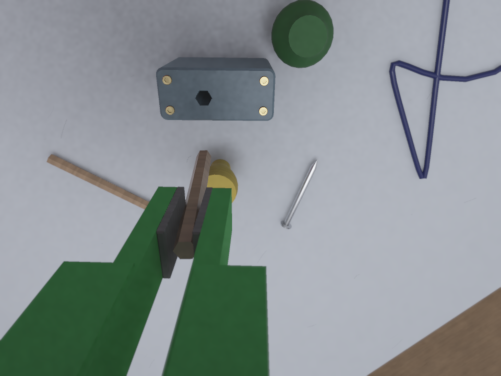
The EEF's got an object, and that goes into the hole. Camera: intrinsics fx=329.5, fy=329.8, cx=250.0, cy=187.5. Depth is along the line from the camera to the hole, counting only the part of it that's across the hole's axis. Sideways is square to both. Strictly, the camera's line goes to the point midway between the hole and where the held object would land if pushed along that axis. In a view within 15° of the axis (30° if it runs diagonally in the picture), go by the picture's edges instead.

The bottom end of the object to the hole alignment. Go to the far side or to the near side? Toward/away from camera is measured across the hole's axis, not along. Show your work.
Leading end at (203, 156), hole at (203, 98)
Gap along the axis ≈ 14.7 mm
Pushed straight in, it lands at (207, 145)
Its miss has a component of 42.6 px to the far side
Scale that way ≈ 1.9 px/mm
Offset = 42.6 / 1.9 = 22.4 mm
=> near side
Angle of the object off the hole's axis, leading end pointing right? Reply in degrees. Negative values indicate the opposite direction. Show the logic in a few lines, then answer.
Leading end at (203, 156)
50 mm back along its center line: (193, 209)
If it were straight, that would be at (187, 209)
The difference has a component of 5.5 px right
At about 2.89 px/mm, that's 5.5 / 2.89 = 1.9 mm
Its tail end leans asin(1.9 / 50) = 2° that way, so its leading end points left
=> -2
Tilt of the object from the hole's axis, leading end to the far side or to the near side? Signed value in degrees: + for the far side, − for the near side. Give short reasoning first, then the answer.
If it were straight, the object would be seen about 23° from end-on
It's seen about 22° from end-on
Its tail end leans 23 - 22 = 1° to the near side, so its leading end points to the far side
=> 1
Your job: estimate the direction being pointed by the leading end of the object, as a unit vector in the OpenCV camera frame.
[-0.05, -0.46, 0.89]
